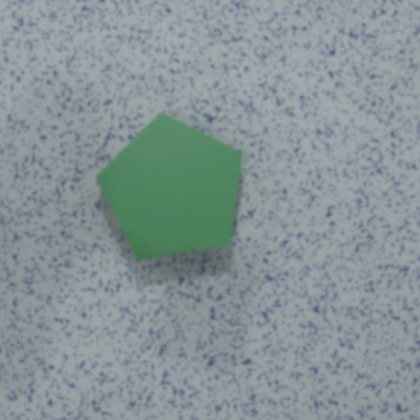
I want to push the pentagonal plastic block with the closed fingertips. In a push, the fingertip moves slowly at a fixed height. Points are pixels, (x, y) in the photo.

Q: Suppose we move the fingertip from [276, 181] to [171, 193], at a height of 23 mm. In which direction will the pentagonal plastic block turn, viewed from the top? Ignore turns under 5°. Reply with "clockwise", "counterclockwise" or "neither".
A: neither

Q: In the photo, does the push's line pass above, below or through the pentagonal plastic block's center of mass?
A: Through it

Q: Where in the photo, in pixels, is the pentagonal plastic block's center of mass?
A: [173, 191]
